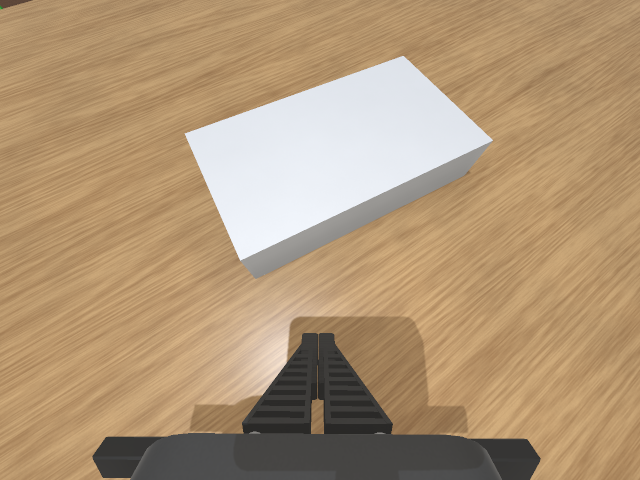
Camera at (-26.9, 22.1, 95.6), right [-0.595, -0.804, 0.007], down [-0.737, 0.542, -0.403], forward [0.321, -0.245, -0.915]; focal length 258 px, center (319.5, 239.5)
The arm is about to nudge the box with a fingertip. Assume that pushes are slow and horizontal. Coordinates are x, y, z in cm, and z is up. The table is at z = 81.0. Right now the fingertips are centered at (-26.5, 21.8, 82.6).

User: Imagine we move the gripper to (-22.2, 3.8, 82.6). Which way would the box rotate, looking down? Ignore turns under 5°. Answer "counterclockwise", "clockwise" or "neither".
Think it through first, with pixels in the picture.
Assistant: The push goes from (318, 340) to (491, 121).
In the picture, it goes mostly up.
The center of mass is at (336, 156).
The push's line passes right of the center of mass.
Pushing up, right of the center of mass, turns it counterclockwise.
Answer: counterclockwise

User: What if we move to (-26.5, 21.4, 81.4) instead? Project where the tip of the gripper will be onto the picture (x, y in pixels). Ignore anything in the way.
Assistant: (324, 336)
